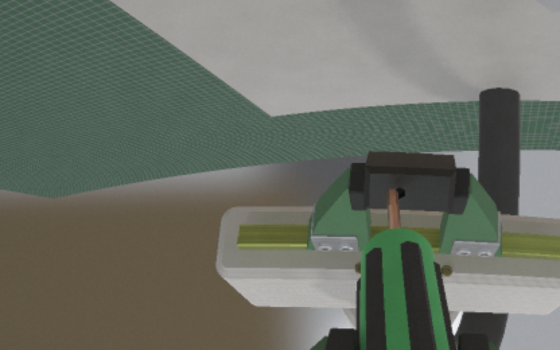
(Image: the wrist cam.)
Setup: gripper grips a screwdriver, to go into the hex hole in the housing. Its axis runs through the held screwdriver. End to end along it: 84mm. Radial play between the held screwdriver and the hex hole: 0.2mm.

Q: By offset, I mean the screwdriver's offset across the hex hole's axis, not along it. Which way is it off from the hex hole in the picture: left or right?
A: Left
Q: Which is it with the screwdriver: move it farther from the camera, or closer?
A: Move it farther from the camera, 1.6 mm.
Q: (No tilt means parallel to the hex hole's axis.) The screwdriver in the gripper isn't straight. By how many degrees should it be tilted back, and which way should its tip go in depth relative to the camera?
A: 3°, tip away from the camera
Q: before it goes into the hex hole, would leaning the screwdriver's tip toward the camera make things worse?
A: yes
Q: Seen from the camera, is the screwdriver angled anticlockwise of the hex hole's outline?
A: No
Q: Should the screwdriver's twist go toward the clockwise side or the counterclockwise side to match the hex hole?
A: counterclockwise
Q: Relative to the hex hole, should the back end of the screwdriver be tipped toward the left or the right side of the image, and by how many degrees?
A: Toward the left side, 4 degrees
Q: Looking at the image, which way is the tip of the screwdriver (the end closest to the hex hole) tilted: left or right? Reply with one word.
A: left
